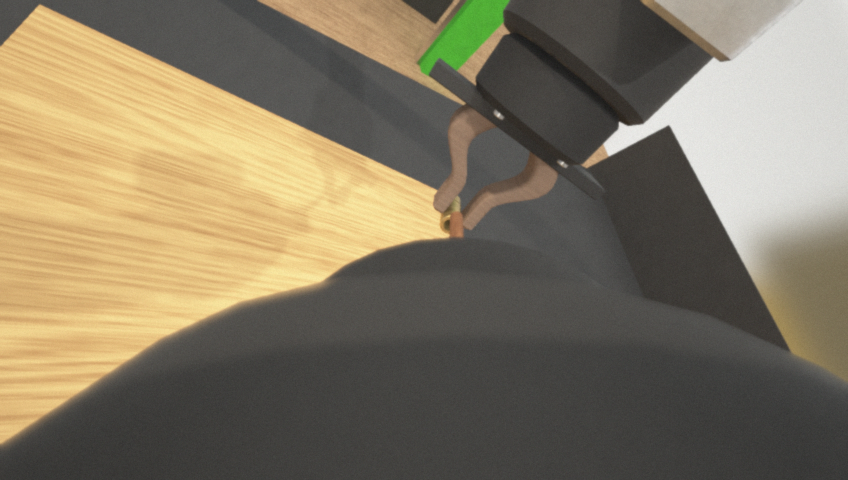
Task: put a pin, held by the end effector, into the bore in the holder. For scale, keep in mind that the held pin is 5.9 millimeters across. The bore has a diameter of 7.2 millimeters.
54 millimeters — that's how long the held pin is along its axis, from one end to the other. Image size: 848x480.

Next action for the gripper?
Tilt the pin's back end 4.7° away from the viewer, pivoting on its leading end. Move the pin 2.9 mm to the left and 11.8 mm away from the viewer. Then push it straight in.
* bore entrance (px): [450, 225]
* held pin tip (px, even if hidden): [456, 216]
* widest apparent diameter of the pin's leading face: 10 px
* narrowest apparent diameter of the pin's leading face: 9 px
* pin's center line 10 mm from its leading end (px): [456, 226]
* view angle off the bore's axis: 30.7°
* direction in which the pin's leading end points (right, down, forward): [0.09, -0.48, 0.87]
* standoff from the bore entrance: 11.8 mm
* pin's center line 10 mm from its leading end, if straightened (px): [456, 227]
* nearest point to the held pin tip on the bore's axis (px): [449, 237]
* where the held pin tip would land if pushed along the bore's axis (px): [456, 205]
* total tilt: 4.7°
